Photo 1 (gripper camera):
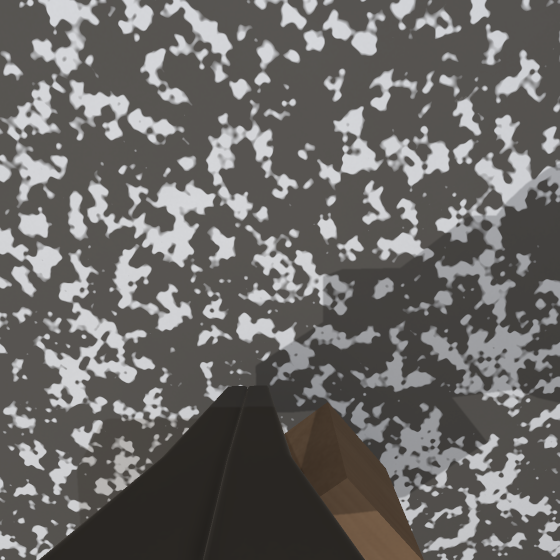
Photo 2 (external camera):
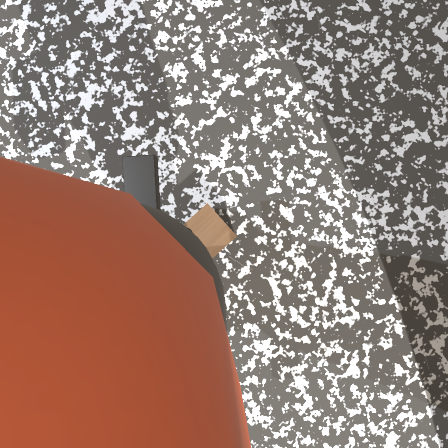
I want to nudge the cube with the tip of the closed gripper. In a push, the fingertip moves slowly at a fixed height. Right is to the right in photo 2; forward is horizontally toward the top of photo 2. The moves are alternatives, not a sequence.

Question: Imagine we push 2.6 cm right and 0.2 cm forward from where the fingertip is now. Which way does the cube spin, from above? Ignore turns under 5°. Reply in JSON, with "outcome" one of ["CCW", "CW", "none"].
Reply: {"outcome": "CCW"}

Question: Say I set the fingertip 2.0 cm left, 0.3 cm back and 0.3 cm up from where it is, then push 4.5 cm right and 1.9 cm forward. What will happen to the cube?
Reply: It slides, and turns counterclockwise by about 35° (seen from above).

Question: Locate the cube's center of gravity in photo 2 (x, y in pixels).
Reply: (207, 233)

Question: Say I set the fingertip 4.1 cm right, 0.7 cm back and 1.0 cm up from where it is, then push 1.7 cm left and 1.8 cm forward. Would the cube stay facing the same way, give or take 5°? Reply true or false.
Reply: false

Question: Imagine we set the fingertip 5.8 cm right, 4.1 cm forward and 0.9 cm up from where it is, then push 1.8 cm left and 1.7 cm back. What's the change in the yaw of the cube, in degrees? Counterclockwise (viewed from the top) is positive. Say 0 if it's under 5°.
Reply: -29

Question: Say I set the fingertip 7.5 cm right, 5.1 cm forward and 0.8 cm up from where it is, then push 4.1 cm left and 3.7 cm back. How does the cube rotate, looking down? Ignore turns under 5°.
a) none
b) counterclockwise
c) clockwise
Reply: c

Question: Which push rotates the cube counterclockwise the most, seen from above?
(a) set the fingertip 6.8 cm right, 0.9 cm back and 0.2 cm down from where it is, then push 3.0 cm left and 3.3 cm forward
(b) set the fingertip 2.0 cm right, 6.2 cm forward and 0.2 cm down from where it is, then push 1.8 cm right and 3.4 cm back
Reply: (a)

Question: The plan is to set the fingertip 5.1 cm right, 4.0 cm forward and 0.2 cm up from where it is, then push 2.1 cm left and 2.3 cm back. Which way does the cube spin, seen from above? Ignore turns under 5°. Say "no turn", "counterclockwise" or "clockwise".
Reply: clockwise

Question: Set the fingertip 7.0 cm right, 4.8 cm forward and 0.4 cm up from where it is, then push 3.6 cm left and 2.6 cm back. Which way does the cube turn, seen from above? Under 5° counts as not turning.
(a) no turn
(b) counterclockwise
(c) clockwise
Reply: c
